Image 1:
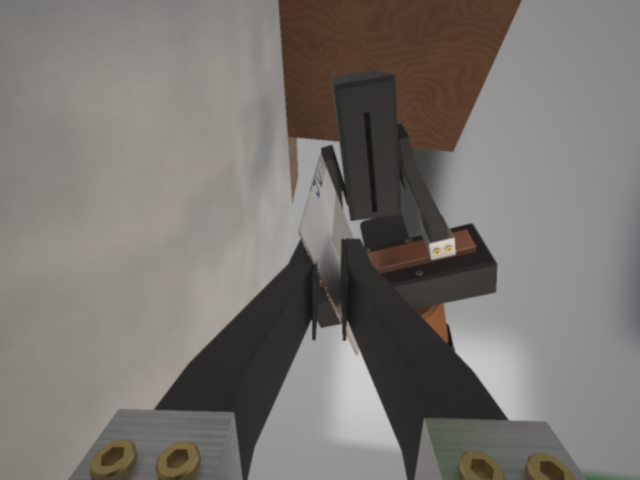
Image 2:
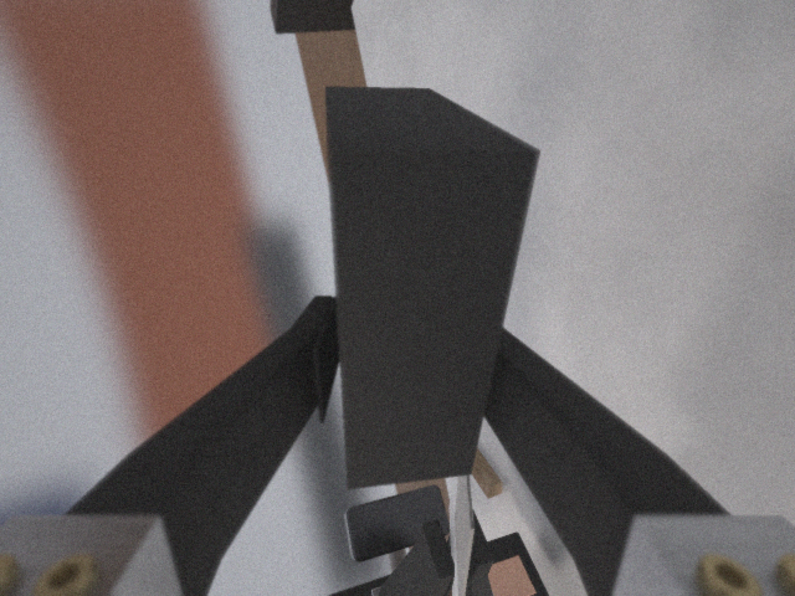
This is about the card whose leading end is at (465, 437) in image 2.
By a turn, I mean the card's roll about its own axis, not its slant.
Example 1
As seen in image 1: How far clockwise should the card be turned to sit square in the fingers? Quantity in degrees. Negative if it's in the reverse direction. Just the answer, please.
21

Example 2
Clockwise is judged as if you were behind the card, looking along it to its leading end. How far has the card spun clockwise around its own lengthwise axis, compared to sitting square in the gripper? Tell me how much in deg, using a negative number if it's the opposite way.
-21

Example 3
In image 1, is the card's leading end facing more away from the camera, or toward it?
away

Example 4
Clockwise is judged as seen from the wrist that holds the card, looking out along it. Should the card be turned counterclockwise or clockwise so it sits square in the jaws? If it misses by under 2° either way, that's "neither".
clockwise

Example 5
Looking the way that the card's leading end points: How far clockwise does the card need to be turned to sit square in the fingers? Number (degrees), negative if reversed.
21
